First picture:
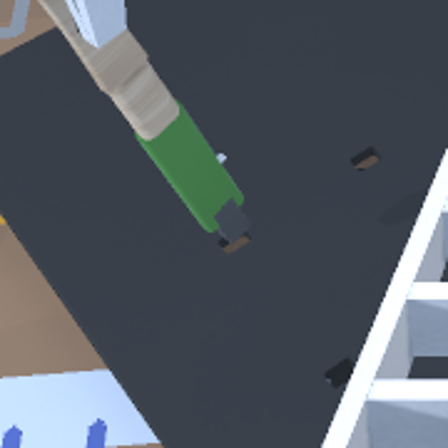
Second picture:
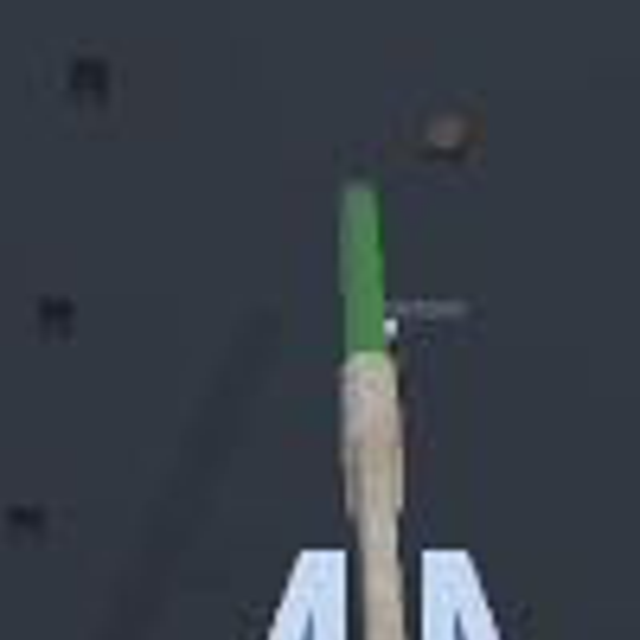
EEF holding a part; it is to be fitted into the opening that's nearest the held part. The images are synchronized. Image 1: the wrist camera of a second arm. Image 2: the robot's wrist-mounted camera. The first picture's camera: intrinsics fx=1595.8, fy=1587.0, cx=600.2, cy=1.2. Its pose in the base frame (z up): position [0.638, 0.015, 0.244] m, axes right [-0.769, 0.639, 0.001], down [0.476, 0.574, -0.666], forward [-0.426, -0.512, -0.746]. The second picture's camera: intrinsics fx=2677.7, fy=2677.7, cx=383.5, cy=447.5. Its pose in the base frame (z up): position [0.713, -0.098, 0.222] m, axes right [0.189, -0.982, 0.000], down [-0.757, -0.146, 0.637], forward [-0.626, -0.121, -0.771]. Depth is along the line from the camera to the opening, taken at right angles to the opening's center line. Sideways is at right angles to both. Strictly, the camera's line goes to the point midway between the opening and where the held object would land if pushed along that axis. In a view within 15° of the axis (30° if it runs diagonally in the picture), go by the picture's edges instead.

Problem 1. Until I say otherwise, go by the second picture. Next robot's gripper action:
Tilt the part's tail end 2° left and 10° away from the camera, pivoting on its leading end. Turn it 11° clockwise, as seen from its tail end. Shift the part 7.3 mm right and 3.3 mm away from the camera. Then guide it straight in.
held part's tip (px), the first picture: [236, 230]
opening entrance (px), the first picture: [234, 240]
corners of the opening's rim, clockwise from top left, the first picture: [216, 241], [242, 225], [252, 239], [227, 254]
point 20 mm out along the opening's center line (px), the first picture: [211, 164]
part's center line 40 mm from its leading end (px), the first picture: [134, 86]
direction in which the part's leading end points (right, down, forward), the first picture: [0.14, 0.57, 0.81]
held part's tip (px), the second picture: [357, 200]
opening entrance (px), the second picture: [446, 140]
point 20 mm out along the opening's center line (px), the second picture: [451, 283]
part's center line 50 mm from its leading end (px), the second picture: [377, 533]
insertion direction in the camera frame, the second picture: [0.00, -0.64, 0.77]
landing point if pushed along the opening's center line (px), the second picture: [358, 107]
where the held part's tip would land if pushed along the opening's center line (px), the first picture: [251, 279]

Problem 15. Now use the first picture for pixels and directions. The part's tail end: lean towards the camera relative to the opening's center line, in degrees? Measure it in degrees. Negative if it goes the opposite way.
3

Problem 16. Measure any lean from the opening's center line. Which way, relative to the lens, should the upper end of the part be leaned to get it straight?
Away from the lens

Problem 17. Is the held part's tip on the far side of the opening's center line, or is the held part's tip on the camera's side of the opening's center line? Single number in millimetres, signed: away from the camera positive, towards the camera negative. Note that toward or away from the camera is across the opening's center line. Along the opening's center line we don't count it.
-8.0
